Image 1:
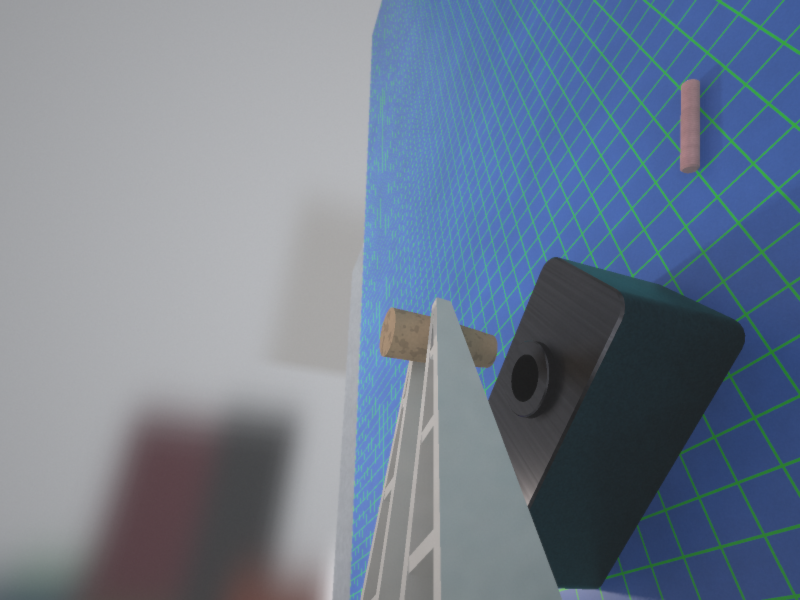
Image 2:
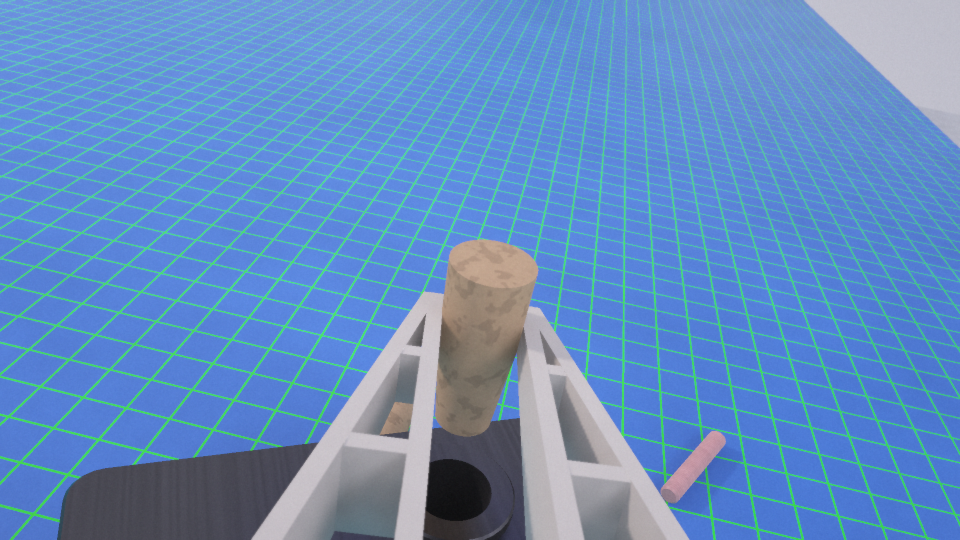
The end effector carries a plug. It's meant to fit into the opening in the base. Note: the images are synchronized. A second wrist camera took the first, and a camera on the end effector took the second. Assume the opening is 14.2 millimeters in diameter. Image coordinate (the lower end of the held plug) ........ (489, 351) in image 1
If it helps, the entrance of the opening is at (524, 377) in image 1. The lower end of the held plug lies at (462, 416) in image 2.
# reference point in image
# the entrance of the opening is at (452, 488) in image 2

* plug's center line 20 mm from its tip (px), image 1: (429, 339)
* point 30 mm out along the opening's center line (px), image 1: (431, 361)
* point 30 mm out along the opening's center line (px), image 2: (479, 358)
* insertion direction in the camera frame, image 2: [-0.16, 0.84, 0.52]
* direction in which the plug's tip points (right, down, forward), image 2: [-0.16, 0.84, 0.52]
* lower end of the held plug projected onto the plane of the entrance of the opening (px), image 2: (455, 454)
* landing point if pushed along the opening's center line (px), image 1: (516, 356)
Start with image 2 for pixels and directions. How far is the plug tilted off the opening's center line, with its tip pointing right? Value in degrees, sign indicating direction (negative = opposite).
0
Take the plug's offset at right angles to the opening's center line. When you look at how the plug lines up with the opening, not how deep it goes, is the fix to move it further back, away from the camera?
No
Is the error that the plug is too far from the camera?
Yes
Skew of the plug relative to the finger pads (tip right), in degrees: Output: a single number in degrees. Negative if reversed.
0
